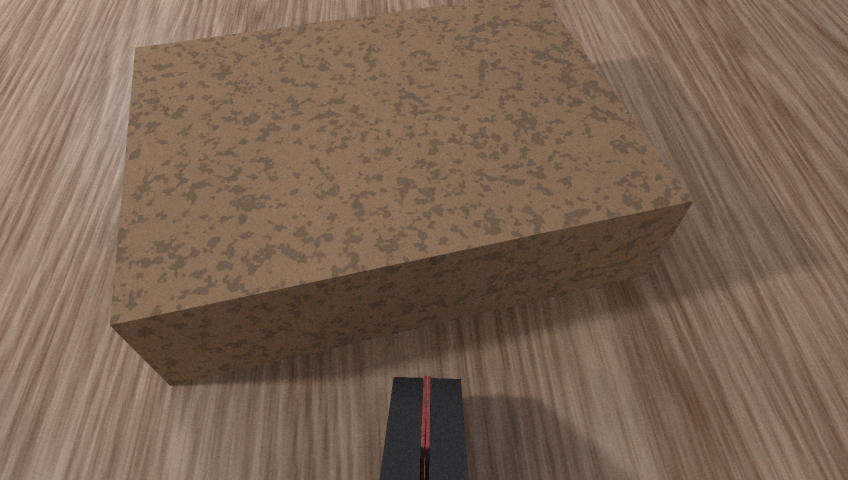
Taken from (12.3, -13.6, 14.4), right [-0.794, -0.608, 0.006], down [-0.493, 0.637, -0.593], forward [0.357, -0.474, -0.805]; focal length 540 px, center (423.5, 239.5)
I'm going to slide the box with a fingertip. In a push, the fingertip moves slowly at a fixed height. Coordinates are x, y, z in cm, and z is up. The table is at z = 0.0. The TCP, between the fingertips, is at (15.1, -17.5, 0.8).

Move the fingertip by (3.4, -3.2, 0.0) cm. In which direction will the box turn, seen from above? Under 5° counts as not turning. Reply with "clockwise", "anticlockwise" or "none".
none

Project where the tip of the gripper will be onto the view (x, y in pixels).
(400, 254)

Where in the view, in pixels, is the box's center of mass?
(384, 158)
